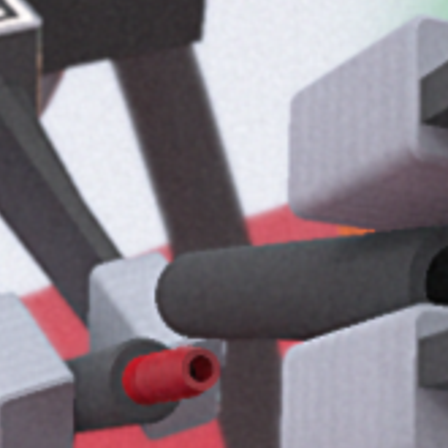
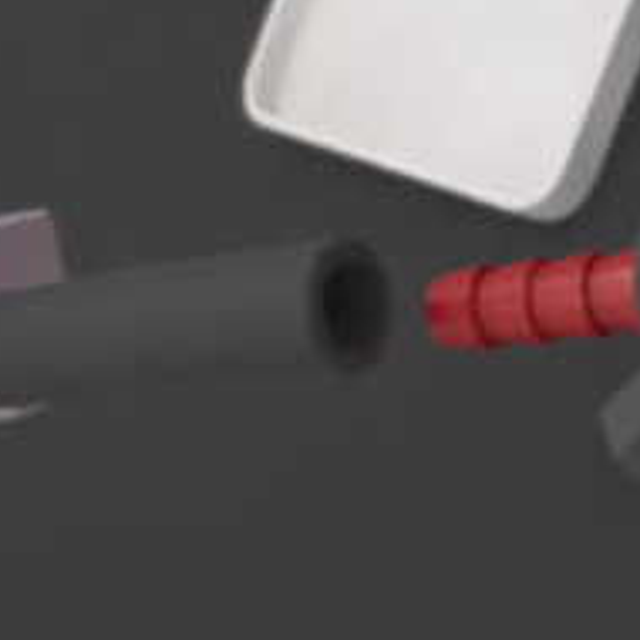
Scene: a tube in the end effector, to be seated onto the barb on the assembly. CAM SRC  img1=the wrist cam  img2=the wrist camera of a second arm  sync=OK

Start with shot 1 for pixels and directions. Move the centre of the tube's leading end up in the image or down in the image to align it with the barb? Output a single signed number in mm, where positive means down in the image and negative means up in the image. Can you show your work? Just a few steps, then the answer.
Leading end at [194, 295], barb at [200, 368]
Gap along the axis ≈ 2.2 mm
Pushed straight on, it lands at [186, 298]
Its miss has a component of 72.0 px up in the image
Scale that way ≈ 9.46 px/mm
Offset = 72.0 / 9.46 = 7.6 mm
So: 7.6
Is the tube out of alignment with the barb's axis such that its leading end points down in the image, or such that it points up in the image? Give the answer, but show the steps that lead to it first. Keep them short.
Leading end at [194, 295]
30 mm back along its center line: [327, 289]
If it were straight, that would be at [329, 252]
The difference has a component of 35.7 px down in the image
At about 11.64 px/mm, that's 35.7 / 11.64 = 3.1 mm
Its back end leans asin(3.1 / 30) = 6° that way, so its leading end points up in the image
So: Up
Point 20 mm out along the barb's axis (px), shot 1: [284, 351]
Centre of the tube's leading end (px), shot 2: [352, 305]
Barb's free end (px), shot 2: [440, 312]
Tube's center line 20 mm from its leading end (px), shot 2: [138, 331]
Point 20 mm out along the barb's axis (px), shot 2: [208, 341]
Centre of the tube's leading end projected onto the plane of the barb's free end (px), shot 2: [381, 302]
